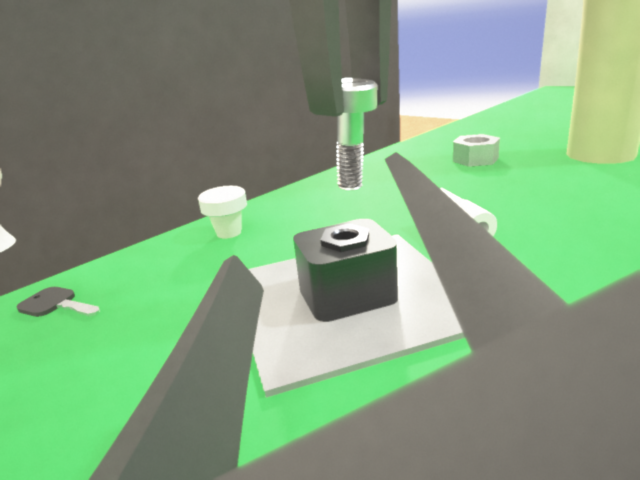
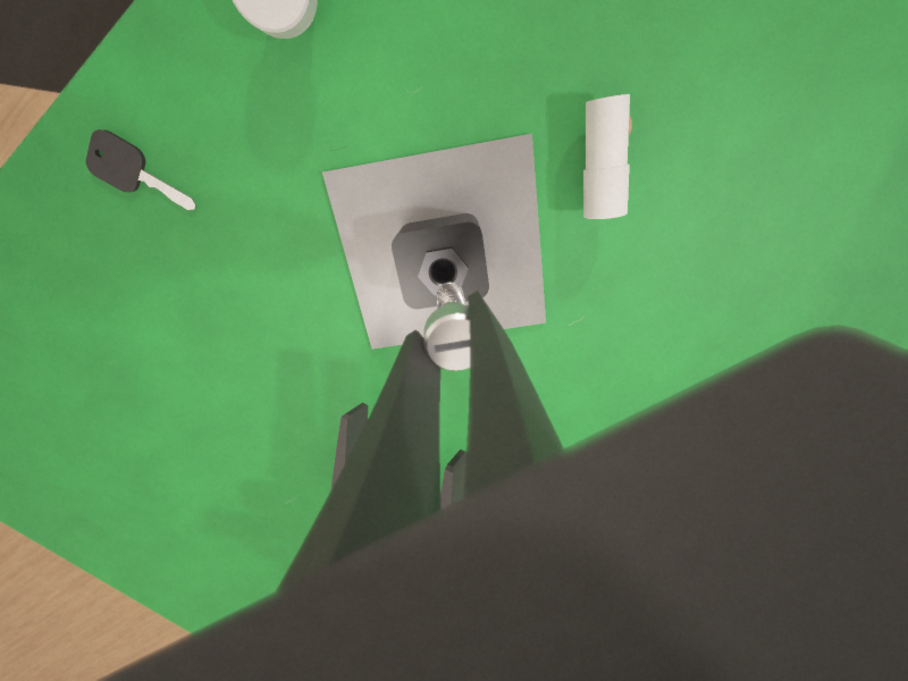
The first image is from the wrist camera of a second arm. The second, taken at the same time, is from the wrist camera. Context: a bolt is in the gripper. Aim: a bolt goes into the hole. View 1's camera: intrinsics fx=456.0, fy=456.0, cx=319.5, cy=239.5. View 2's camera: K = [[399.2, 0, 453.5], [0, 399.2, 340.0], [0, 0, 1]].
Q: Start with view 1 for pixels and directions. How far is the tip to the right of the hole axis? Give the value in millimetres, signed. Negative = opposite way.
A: 4.1
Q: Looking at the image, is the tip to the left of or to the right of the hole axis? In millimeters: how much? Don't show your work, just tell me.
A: 4.1 mm right
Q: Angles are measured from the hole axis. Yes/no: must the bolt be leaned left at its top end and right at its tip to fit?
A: yes
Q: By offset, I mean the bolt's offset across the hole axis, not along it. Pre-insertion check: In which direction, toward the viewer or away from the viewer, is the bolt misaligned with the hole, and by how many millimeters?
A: Toward the viewer, 2.1 mm
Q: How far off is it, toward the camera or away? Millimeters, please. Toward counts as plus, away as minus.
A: +2.1 mm
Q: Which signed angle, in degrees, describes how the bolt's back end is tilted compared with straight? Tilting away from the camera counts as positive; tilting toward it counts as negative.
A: -3°
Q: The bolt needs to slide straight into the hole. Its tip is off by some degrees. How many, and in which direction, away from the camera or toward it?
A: 3 degrees, away from the camera.
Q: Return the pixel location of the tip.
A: (349, 186)
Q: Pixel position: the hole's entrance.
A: (344, 234)
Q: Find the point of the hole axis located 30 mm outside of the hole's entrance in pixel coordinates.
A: (340, 176)
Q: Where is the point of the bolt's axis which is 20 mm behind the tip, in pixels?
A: (350, 144)
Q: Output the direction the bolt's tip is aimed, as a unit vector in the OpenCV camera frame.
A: [0.03, 0.88, 0.48]
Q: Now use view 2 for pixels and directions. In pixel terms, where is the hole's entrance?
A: (443, 272)
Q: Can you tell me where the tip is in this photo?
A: (449, 294)
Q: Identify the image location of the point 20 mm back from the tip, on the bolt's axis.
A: (452, 312)
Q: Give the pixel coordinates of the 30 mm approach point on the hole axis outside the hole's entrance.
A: (441, 291)
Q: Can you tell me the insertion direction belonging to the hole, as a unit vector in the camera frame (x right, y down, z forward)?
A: [0.00, -0.42, 0.91]
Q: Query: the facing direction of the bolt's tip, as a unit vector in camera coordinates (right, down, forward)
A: [-0.06, -0.48, 0.88]
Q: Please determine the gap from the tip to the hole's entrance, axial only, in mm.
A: 25.6
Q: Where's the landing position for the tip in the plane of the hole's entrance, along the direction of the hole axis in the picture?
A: (450, 278)
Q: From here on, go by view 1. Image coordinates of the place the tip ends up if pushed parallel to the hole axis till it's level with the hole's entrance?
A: (353, 235)
